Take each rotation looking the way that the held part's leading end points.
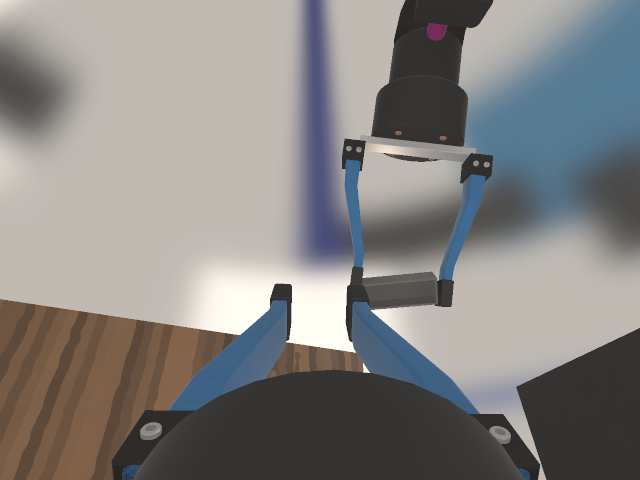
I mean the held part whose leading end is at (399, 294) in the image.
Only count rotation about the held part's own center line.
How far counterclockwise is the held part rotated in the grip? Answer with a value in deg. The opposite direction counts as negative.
-14
